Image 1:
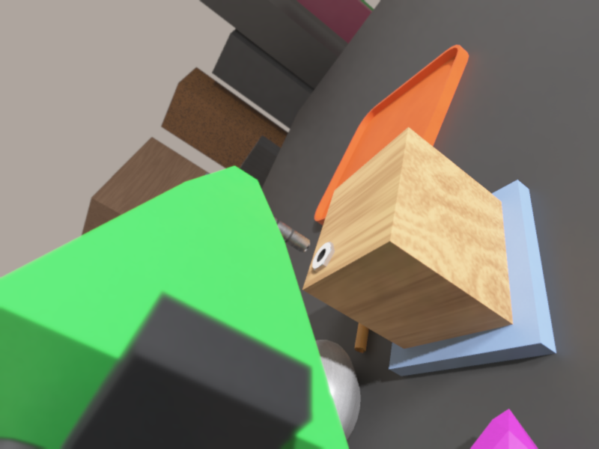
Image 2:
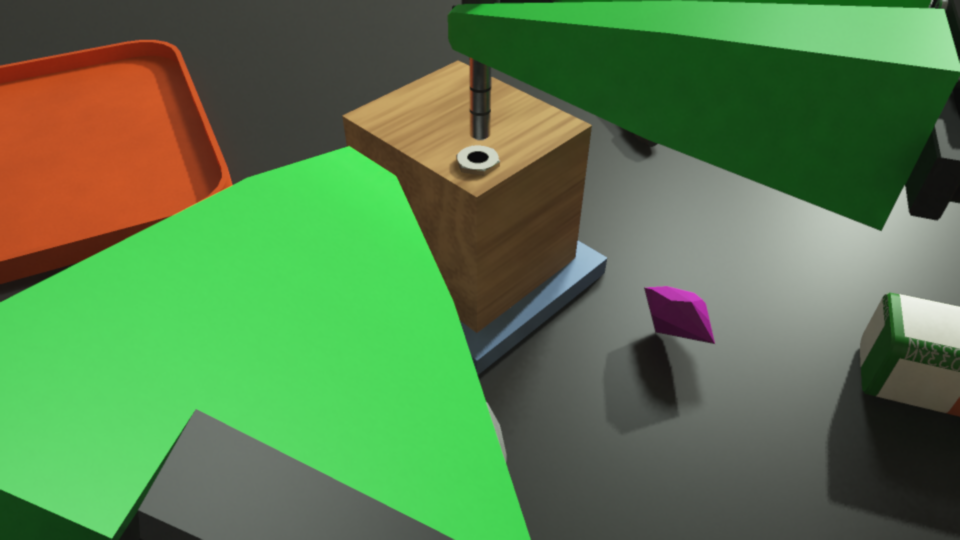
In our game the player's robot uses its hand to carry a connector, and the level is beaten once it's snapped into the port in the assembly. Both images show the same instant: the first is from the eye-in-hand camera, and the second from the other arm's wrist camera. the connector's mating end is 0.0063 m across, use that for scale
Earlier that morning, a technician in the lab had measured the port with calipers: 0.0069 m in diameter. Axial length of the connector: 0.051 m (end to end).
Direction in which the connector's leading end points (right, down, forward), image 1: [0.81, 0.53, 0.26]
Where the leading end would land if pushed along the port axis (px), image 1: (321, 256)
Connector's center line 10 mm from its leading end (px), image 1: (287, 234)
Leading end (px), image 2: (480, 136)
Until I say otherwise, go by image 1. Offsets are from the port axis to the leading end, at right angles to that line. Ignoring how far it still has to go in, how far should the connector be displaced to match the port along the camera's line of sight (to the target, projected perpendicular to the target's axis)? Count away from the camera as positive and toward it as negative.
+1 mm
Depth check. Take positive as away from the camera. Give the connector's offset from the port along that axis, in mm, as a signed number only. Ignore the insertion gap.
-1
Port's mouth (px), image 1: (321, 255)
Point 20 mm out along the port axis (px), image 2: (477, 100)
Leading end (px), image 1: (306, 247)
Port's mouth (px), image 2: (477, 157)
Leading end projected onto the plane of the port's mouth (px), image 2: (480, 157)
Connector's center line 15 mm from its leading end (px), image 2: (480, 92)
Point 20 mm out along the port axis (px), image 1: (283, 231)
